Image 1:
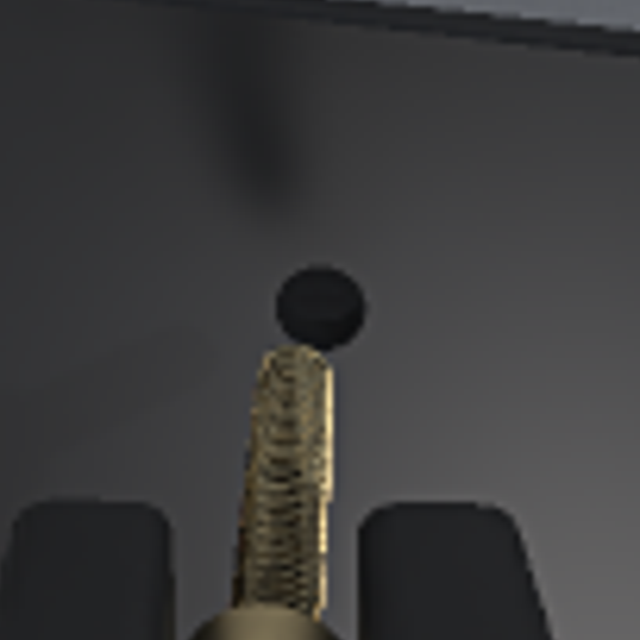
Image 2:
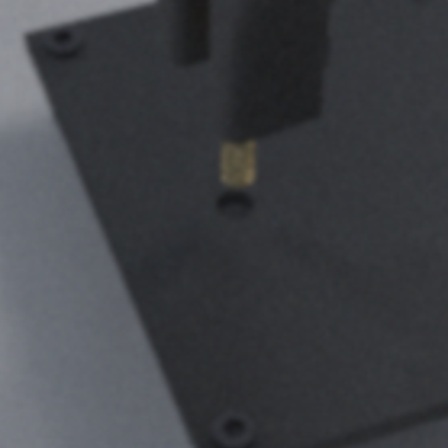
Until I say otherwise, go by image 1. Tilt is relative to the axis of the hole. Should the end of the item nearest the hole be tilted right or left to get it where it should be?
left
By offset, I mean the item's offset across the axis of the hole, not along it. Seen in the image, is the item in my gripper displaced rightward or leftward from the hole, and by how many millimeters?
Leftward, 2 mm
